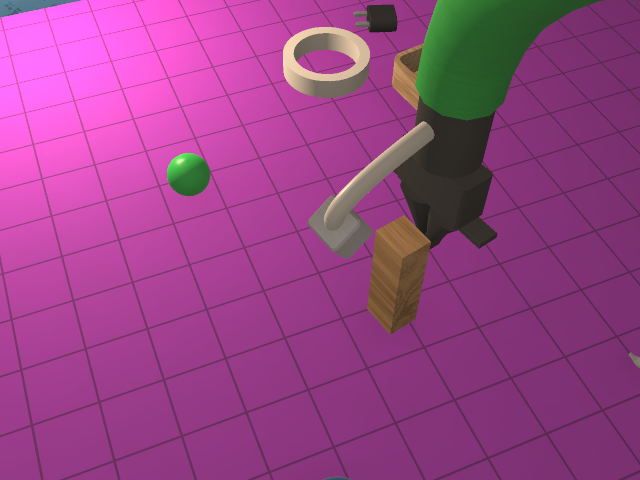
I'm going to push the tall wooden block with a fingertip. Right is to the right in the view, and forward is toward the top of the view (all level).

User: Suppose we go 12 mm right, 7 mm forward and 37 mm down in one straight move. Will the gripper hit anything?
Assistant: No
